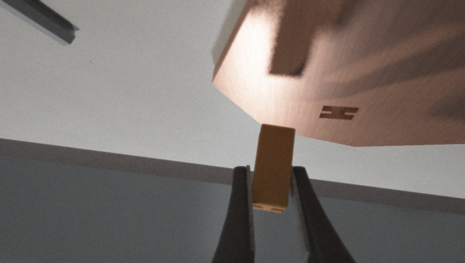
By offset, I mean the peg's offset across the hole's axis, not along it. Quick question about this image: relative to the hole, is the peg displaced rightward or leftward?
It's displaced leftward.
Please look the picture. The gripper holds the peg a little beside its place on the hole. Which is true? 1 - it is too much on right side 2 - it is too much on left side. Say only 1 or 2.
2
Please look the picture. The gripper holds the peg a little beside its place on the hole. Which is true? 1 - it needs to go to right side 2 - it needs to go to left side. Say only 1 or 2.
1
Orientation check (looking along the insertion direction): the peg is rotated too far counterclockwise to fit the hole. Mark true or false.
False
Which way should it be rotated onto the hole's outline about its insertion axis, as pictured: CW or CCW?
CCW
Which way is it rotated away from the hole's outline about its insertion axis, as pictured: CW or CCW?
CW
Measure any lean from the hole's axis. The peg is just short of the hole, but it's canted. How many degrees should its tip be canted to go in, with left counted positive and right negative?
+1.8°
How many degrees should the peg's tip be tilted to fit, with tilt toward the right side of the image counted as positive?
-1.8°
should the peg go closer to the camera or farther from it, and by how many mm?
farther from the camera, 14.1 mm
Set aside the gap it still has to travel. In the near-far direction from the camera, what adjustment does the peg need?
Move it farther from the camera.
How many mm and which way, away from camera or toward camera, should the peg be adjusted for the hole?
14.1 mm away from the camera.
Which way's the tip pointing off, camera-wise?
Away from the camera.
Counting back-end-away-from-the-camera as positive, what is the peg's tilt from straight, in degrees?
-4.2 degrees
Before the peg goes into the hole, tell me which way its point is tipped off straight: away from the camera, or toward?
Away
